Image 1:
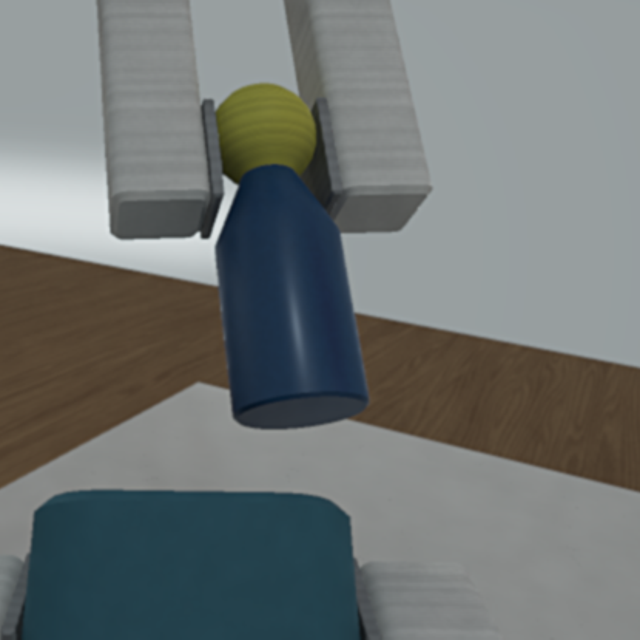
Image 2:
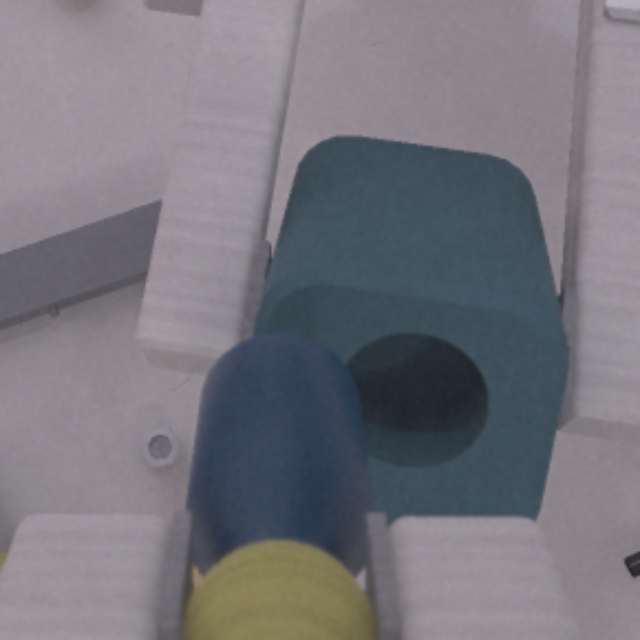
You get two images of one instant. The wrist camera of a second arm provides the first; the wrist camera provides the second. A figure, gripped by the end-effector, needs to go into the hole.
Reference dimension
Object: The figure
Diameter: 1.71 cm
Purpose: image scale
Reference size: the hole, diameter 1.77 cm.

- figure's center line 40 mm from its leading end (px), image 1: (262, 137)
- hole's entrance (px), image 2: (411, 401)

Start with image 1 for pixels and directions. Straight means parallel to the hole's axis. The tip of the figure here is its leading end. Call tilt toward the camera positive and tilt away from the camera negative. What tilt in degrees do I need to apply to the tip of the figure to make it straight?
+5.7°

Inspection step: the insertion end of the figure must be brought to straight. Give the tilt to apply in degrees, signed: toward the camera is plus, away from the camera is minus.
5.7°
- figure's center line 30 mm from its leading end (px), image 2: (279, 570)

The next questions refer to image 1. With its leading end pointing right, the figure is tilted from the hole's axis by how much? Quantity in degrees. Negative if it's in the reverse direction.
+5.3

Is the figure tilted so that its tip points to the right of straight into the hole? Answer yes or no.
yes

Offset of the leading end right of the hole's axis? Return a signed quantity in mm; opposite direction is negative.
+14.8

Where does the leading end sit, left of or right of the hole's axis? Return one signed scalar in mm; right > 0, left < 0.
+14.8
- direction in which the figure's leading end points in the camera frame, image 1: [0.08, 0.91, -0.41]
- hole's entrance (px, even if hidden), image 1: (182, 518)
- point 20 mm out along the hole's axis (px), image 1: (184, 365)
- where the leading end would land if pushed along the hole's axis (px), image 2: (291, 350)
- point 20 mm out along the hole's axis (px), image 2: (409, 506)
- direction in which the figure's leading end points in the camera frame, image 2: [0.02, -0.21, 0.98]
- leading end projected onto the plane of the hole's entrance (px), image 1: (306, 512)
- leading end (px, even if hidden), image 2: (279, 405)
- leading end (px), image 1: (301, 414)

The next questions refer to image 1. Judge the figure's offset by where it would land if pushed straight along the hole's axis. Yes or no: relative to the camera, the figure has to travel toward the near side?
No

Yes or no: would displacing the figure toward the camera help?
No
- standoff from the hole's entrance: 12.0 mm

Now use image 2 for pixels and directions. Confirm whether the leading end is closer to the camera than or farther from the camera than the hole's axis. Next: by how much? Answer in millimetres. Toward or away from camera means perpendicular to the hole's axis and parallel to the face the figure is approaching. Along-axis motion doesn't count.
closer, 4.5 mm
